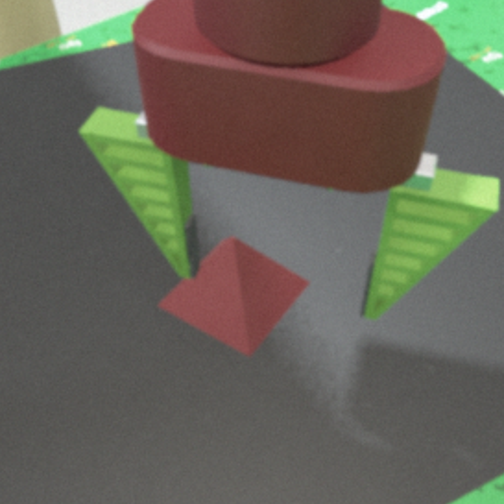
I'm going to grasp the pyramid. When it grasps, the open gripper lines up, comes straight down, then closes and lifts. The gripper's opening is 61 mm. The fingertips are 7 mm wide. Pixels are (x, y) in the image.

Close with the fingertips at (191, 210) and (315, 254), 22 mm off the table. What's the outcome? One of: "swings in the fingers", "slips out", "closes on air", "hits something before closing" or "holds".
closes on air
